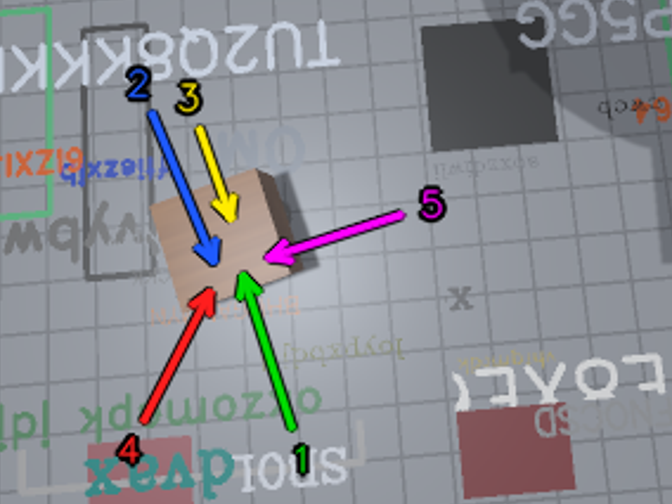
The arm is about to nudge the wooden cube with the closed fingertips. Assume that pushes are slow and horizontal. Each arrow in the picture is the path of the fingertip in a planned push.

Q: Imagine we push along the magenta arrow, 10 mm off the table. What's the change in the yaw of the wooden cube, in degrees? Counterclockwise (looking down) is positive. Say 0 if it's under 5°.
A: -18
